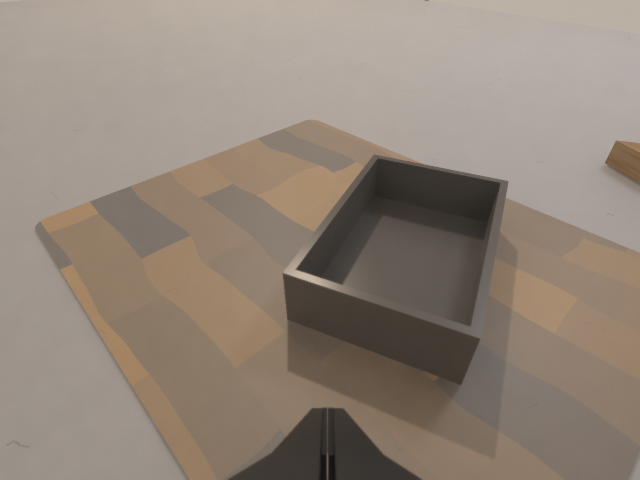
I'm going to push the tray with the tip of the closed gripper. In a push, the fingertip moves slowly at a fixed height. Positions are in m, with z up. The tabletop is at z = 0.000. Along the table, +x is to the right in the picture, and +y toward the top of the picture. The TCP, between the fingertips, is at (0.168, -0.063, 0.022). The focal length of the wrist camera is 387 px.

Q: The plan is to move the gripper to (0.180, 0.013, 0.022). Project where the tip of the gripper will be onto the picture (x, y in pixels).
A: (351, 260)

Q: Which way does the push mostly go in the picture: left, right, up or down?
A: up

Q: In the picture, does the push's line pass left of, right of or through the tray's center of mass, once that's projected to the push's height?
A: Left of it

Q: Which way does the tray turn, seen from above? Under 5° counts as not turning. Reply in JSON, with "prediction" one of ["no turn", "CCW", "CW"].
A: {"prediction": "CW"}
